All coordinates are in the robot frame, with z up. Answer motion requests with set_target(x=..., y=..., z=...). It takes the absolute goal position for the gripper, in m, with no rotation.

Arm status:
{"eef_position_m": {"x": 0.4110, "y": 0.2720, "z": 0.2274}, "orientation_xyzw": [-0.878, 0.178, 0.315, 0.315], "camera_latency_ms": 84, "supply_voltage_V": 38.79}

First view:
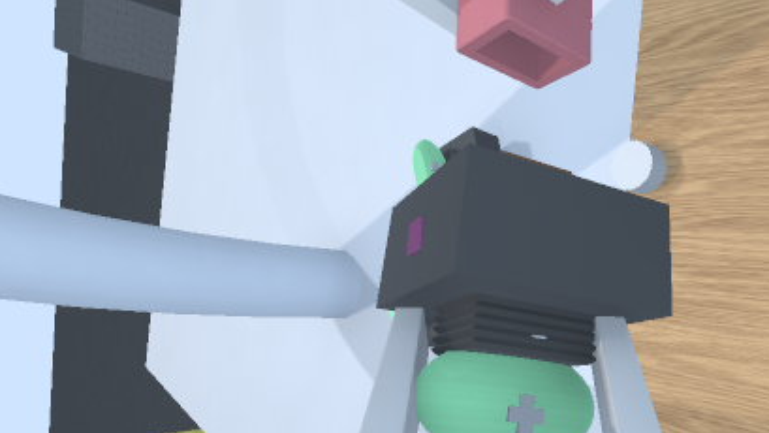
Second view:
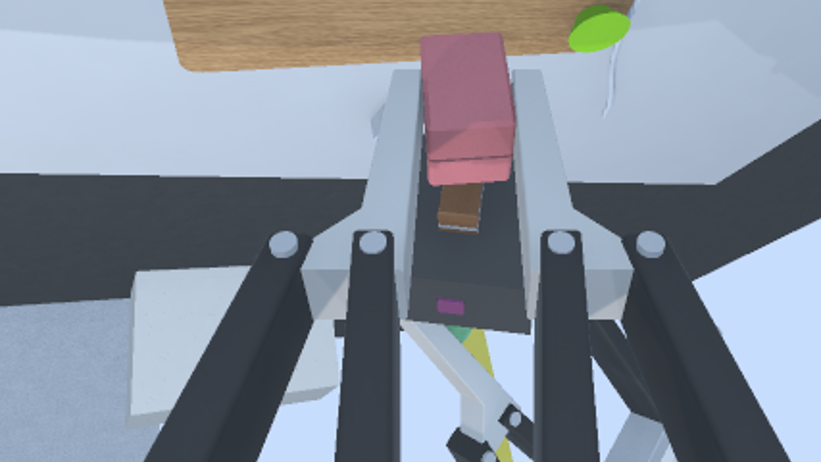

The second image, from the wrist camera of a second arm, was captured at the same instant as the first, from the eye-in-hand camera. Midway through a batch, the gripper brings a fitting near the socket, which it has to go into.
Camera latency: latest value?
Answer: 84 ms

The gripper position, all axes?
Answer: {"x": 0.4110, "y": 0.2720, "z": 0.2274}
